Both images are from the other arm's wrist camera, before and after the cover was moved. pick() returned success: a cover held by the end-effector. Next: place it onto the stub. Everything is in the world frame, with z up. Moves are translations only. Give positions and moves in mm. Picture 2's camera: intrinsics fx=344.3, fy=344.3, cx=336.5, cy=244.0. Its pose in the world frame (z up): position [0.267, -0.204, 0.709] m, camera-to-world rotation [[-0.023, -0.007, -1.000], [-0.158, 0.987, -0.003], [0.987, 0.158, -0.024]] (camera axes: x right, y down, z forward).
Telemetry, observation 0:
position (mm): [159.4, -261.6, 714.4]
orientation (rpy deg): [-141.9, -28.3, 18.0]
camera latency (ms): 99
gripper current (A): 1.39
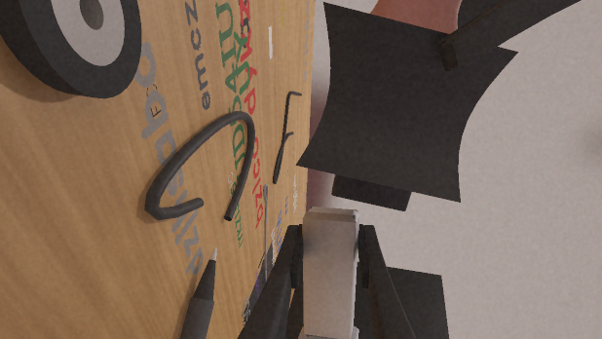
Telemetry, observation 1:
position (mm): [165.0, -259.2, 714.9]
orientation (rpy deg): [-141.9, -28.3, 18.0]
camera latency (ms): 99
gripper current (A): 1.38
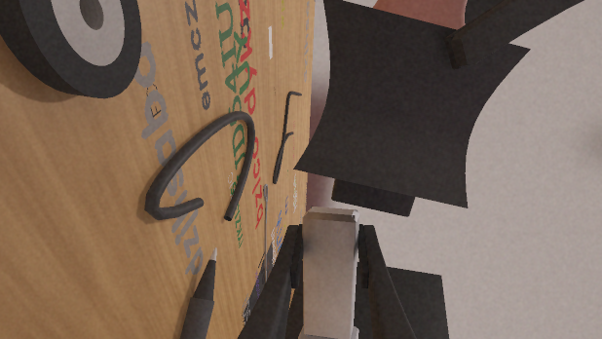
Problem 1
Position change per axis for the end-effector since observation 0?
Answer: [5.6, 2.4, 0.5]
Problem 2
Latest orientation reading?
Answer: [-141.9, -28.3, 18.0]
